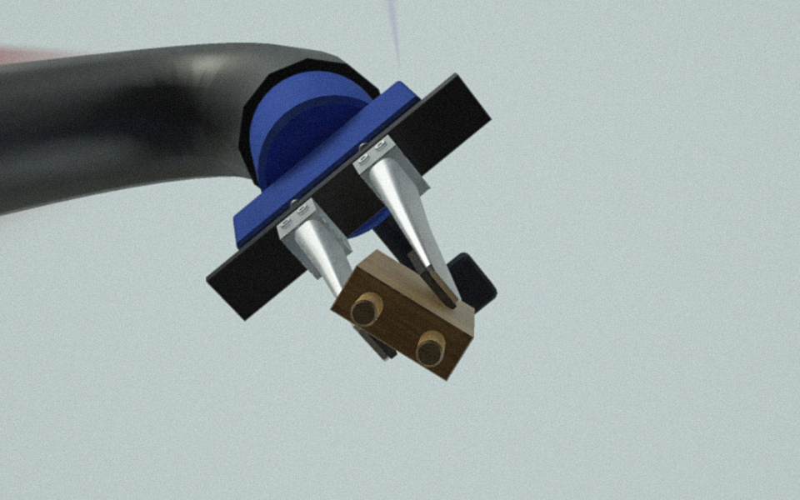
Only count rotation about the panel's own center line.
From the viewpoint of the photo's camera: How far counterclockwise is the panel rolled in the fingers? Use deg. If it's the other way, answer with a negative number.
19
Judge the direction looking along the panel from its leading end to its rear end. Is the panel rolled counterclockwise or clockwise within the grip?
Counterclockwise
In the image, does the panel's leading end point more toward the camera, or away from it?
Toward
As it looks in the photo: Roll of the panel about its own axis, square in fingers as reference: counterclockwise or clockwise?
Counterclockwise
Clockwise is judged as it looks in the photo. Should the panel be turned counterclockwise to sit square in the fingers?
No
